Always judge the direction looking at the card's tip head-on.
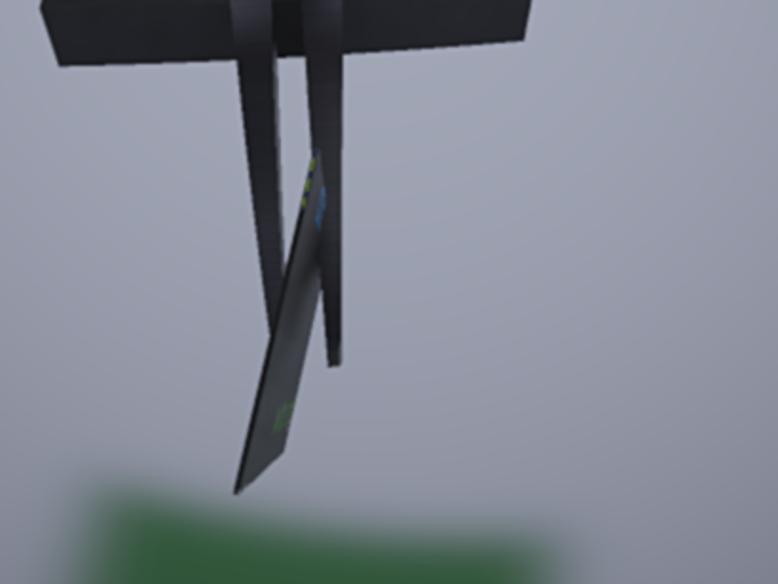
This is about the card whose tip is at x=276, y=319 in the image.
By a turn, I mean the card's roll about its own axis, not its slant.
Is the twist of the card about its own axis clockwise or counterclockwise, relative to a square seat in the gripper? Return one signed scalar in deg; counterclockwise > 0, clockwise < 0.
-16.2
